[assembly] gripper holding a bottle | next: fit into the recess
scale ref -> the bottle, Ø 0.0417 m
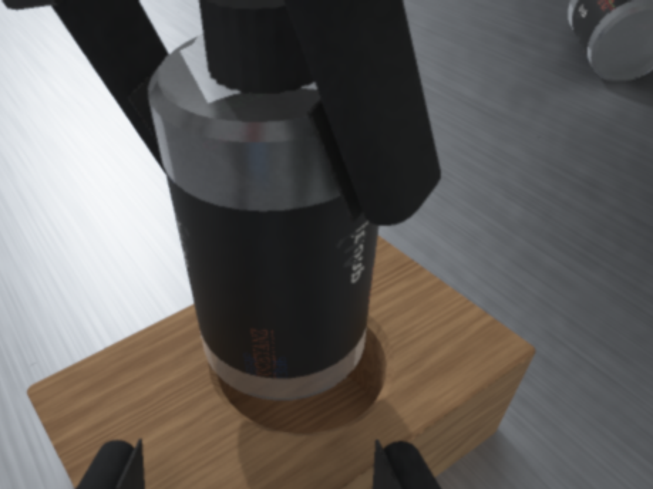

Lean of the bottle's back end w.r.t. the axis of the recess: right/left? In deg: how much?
1° left

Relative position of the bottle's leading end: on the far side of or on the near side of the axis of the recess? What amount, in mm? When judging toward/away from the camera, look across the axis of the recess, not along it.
3.7 mm to the near side

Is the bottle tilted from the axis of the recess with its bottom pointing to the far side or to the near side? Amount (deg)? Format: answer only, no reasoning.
1° to the far side

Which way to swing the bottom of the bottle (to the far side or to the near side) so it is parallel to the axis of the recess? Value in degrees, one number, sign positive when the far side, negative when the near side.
-1

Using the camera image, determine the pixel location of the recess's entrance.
(300, 356)

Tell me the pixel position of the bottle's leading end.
(283, 338)

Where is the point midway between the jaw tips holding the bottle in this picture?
(279, 173)

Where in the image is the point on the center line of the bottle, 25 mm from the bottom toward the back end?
(280, 267)

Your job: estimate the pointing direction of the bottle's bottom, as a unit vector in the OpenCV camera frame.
[0.08, 0.64, 0.76]

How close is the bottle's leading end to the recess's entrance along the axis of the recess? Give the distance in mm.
12.0 mm

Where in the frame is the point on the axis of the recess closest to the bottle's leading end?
(300, 327)
